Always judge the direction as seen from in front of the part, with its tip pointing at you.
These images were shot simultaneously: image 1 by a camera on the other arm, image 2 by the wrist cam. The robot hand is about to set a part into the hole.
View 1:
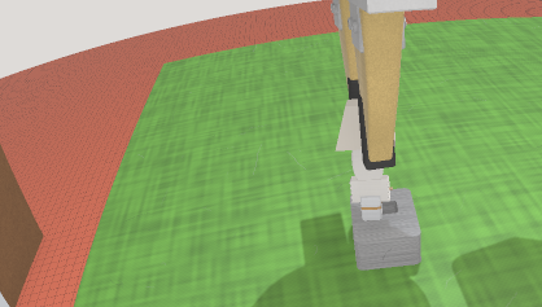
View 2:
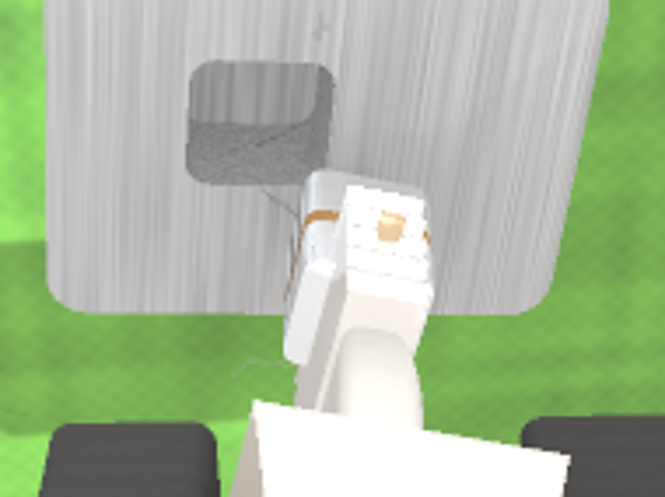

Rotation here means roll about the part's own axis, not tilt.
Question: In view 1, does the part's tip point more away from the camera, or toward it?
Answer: away
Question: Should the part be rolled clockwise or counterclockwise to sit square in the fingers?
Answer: clockwise
